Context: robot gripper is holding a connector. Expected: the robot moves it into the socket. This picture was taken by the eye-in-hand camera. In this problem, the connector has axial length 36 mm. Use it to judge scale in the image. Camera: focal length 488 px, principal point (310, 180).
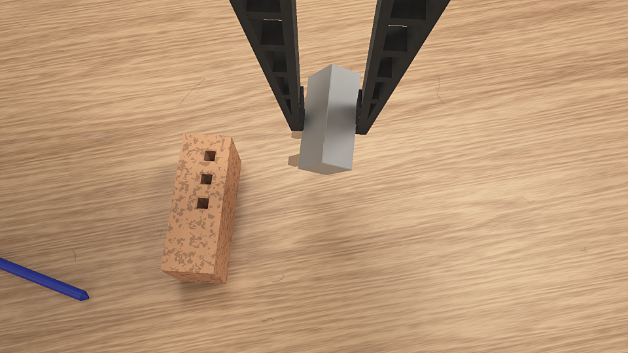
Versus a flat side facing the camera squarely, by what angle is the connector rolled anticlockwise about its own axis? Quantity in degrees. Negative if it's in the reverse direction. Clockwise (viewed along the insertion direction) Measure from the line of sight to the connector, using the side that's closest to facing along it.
-31
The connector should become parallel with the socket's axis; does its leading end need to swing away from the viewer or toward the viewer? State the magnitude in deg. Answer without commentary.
toward, 23°
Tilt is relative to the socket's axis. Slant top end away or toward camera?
away
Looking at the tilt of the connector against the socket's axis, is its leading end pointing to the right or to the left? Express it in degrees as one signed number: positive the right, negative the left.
-24
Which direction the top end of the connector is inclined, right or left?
It is inclined to the right.
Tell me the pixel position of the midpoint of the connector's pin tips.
(295, 134)
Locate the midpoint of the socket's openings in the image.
(206, 178)
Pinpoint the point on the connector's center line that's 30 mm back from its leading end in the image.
(333, 120)
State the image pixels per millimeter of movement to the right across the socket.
2.1
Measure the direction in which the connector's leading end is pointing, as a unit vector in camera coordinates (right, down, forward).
[-0.50, 0.10, 0.86]
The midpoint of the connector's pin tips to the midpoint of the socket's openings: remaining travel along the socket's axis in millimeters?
28 mm
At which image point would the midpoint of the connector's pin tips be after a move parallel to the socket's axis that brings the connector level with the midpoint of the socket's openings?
(297, 159)
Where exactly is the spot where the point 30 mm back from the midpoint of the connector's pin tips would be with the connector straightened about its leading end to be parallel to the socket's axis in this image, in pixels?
(292, 99)
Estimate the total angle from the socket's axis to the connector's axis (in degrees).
33°
